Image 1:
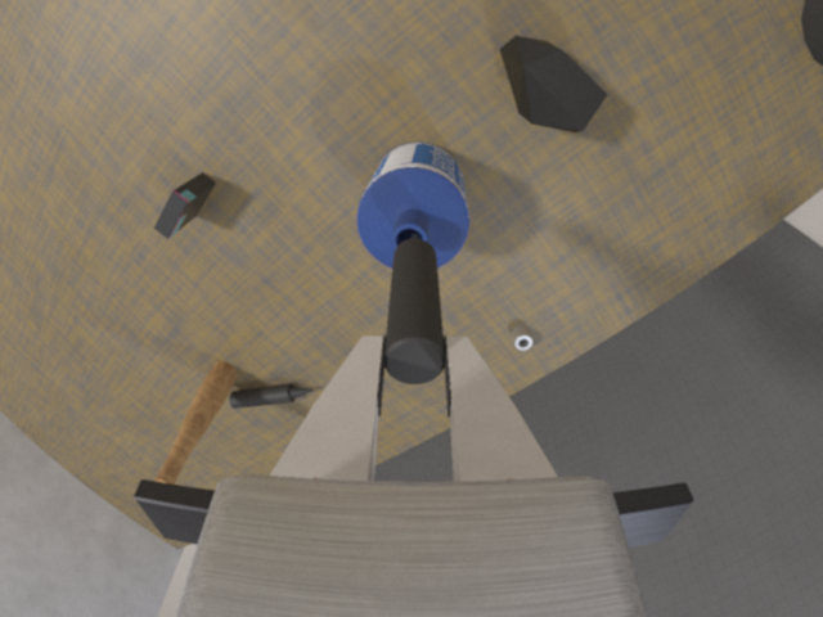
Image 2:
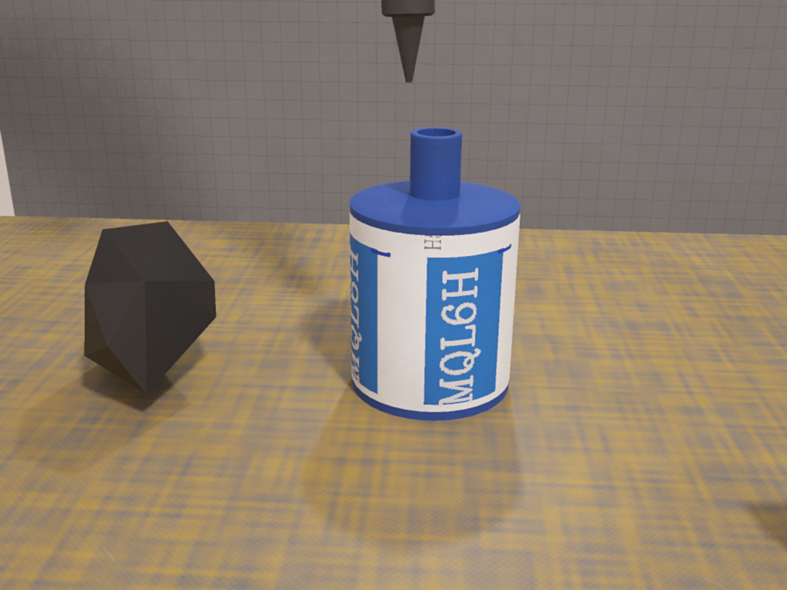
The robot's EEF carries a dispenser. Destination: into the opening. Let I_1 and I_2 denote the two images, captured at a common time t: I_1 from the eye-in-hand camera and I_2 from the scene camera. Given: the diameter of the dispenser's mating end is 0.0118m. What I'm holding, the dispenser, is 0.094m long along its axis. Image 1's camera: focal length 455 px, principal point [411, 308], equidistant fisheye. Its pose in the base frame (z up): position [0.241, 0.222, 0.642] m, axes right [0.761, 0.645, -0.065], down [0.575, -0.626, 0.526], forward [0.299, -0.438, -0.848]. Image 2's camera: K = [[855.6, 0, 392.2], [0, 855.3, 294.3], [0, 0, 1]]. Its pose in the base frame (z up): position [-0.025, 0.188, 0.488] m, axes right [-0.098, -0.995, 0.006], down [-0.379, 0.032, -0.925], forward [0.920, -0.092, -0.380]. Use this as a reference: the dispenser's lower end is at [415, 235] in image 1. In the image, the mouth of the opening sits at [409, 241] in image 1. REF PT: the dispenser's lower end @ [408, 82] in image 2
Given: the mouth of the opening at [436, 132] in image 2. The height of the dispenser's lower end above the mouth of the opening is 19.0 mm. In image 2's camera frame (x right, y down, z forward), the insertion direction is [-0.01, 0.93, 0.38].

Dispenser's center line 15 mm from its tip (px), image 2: [408, 38]
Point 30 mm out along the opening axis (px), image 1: [405, 266]
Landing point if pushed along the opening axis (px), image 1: [417, 221]
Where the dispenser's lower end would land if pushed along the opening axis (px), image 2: [408, 134]
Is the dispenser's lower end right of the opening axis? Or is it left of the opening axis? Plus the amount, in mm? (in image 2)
10.4 mm left
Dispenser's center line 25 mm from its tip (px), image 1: [415, 259]
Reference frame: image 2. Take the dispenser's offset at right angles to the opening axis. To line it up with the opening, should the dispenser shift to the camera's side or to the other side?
the other side
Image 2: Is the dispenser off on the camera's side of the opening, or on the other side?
the camera's side
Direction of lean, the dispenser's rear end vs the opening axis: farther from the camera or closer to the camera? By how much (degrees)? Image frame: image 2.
3° farther
